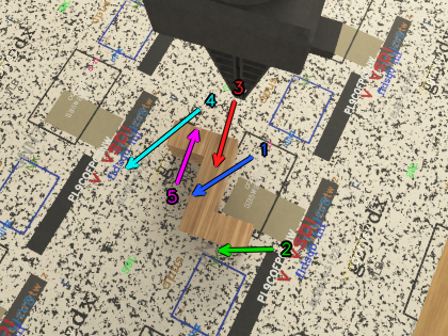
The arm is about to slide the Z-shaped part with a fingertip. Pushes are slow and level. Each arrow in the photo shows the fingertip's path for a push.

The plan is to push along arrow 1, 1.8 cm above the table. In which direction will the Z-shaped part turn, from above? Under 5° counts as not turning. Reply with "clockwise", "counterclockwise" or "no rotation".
counterclockwise
